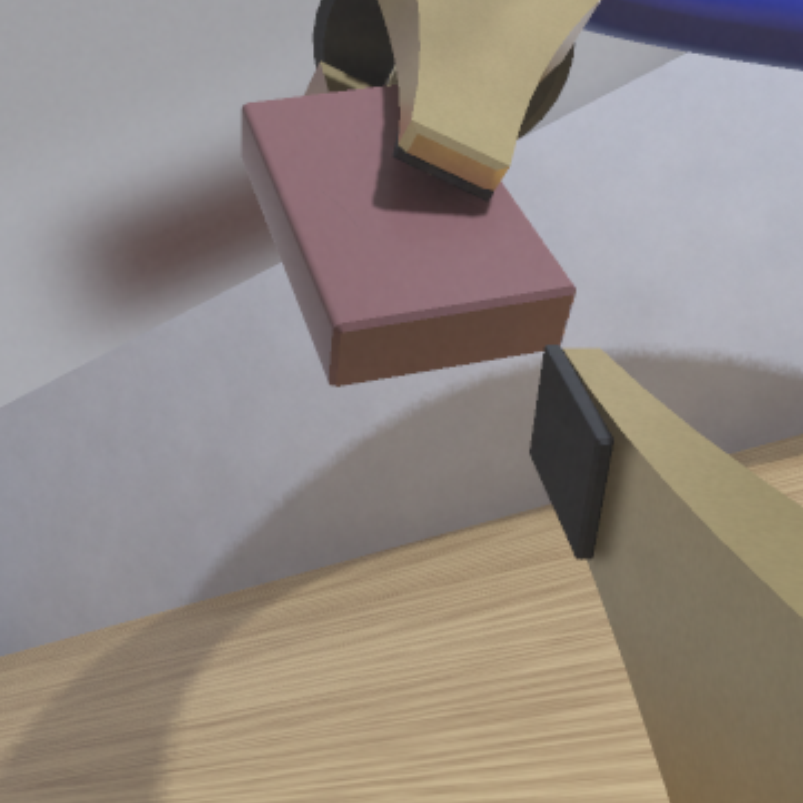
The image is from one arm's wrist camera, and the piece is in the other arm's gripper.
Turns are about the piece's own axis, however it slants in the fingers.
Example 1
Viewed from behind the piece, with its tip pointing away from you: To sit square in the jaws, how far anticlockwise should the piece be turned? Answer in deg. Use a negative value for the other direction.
22
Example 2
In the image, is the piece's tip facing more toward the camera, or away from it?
Toward
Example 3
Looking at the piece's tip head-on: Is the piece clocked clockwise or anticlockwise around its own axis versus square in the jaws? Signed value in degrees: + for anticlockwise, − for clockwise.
22
